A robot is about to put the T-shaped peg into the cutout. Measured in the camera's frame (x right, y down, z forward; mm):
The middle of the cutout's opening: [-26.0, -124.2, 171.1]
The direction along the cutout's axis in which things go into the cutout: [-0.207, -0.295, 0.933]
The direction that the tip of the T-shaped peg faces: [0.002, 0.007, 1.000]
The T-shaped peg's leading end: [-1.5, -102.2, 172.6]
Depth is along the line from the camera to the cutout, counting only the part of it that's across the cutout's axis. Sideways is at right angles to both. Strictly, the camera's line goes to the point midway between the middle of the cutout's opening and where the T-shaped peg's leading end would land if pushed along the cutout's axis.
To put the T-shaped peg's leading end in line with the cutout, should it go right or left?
Left
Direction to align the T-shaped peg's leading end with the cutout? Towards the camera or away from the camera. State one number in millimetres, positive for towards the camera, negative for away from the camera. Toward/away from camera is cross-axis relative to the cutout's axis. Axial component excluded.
-9.2
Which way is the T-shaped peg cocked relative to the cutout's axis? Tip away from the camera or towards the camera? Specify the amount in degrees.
Towards, 12 degrees
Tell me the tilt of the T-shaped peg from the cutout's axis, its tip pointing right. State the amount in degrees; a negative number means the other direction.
18
